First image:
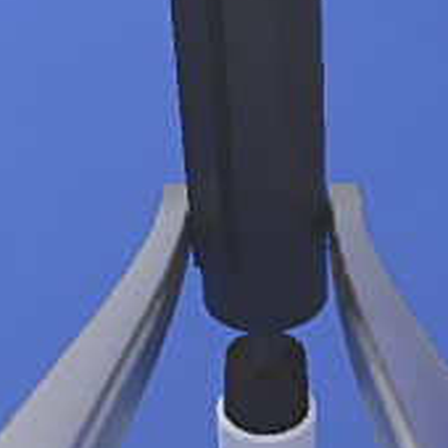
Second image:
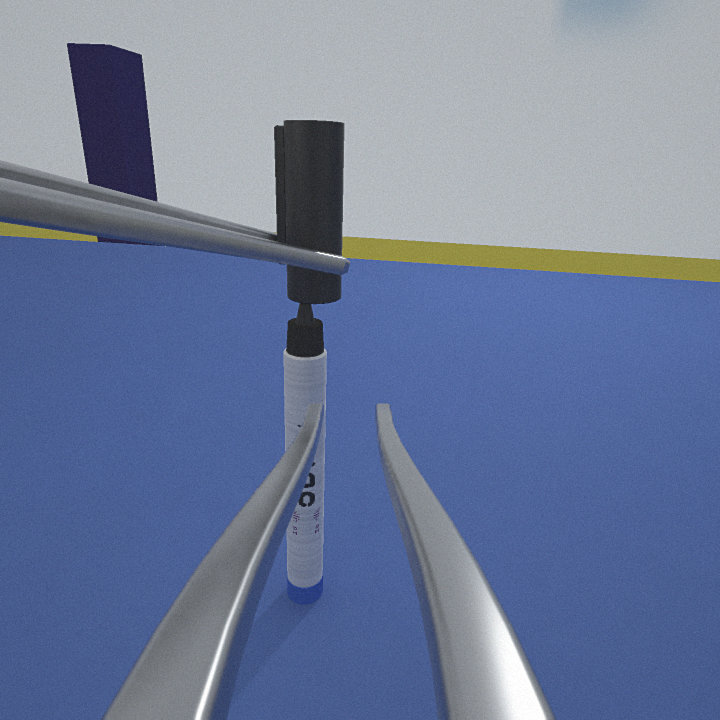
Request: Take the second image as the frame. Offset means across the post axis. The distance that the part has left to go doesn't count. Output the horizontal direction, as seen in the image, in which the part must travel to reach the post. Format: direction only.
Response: left
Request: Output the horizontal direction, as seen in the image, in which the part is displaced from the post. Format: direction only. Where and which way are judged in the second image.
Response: right
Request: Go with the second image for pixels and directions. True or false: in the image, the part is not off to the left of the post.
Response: True
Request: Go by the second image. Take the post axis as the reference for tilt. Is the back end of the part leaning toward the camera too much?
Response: No
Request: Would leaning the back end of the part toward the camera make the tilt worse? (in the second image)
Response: No
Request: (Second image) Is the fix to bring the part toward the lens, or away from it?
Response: Toward the lens, 0.8 mm.
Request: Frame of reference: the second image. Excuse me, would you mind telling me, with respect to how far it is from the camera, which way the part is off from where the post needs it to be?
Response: Too far from the camera
